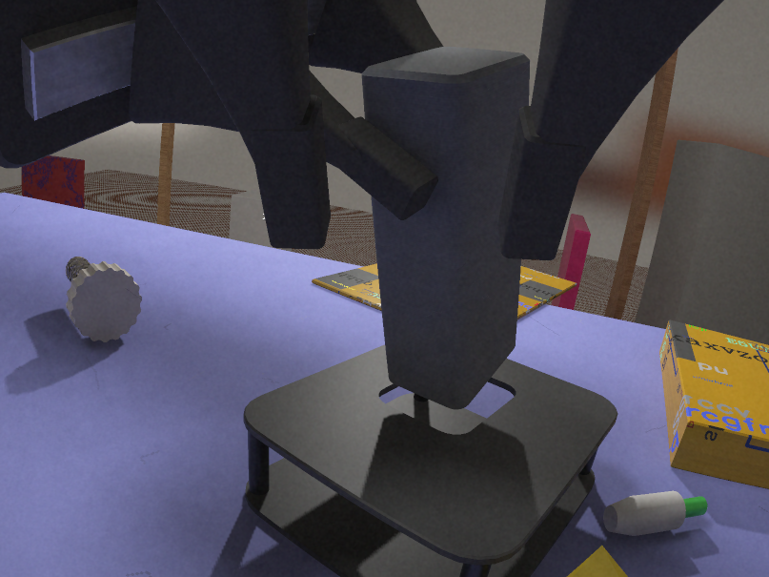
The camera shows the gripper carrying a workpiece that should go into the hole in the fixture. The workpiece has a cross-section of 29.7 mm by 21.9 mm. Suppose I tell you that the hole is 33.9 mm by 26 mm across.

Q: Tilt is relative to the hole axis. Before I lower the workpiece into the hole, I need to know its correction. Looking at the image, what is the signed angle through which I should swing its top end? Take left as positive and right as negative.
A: -8°

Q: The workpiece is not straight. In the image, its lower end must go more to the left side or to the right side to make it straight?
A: left

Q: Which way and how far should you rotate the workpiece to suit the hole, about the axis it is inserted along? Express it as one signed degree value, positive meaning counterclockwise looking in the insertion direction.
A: -2°

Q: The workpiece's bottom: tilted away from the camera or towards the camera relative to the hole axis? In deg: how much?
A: Away, 16°

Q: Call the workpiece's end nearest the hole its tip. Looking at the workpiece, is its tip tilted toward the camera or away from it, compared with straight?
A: away

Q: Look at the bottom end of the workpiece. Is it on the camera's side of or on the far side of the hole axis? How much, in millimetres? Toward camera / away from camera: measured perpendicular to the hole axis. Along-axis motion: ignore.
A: Camera's side, 1 mm

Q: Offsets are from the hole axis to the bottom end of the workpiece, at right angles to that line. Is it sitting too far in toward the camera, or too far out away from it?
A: Too far in toward the camera

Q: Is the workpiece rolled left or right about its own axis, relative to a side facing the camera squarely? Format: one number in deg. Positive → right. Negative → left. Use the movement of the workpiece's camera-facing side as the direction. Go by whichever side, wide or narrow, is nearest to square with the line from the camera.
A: -31
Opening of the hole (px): (450,393)
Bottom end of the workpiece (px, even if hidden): (454,363)
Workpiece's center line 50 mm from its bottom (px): (452,174)
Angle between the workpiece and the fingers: 61°
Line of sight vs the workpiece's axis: 49°
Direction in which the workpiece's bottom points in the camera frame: [0.03, 0.84, 0.54]

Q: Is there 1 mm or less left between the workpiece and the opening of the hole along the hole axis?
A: No
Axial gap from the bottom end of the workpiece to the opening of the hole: 9 mm
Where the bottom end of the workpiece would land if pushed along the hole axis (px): (448,394)
